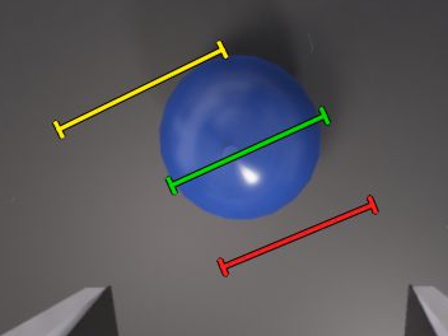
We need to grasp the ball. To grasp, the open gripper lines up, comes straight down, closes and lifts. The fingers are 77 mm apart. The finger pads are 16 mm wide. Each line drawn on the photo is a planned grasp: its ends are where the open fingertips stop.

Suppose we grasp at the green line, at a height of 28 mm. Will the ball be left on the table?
No.
